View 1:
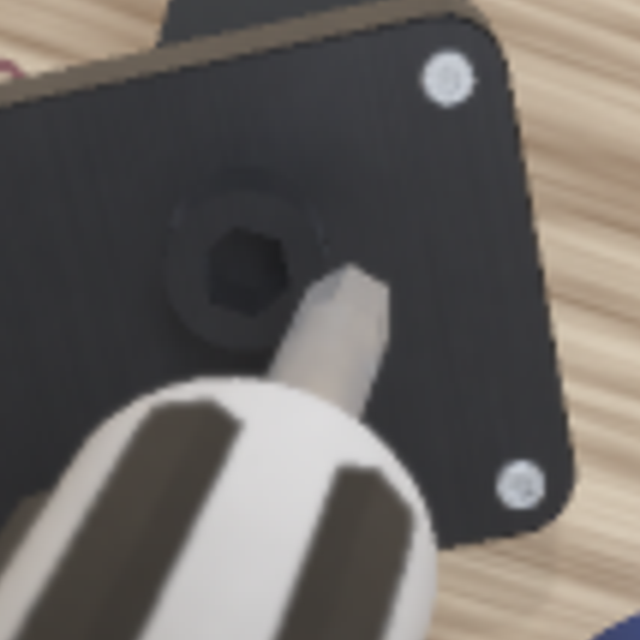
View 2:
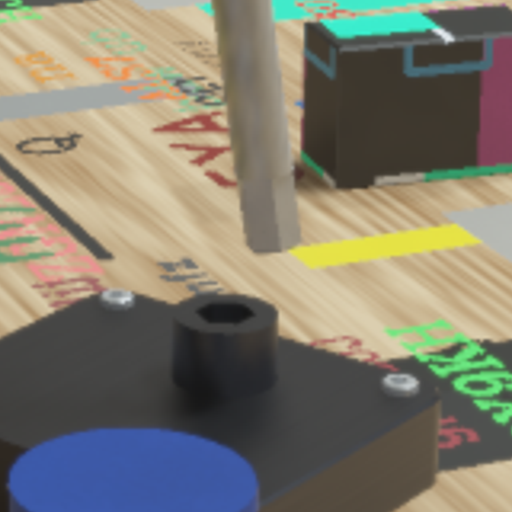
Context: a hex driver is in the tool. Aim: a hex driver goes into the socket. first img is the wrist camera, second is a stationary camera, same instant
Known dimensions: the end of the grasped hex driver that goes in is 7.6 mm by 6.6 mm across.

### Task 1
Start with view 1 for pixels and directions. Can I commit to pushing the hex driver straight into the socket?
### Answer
No. Tilt the hex driver's back end 10° to the right, pivoting on its leading end. Roll it 10° anticlockwise, as seen from its back end. Move the hex driver 9 mm to the left. Then slide it straight in.
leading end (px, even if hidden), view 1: (350, 307)
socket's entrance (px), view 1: (245, 272)
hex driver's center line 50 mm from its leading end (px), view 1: (244, 559)
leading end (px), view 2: (274, 247)
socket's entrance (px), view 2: (225, 312)
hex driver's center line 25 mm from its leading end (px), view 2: (249, 59)
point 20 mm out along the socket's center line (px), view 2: (227, 170)
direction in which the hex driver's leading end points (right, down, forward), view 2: [0.15, 0.97, 0.21]
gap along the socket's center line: 12 mm
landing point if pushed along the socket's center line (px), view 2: (272, 332)
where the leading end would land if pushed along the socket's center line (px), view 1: (346, 268)

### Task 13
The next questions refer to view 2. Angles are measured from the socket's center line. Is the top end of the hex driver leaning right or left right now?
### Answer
Left

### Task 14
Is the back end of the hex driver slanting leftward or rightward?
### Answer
It slants leftward.
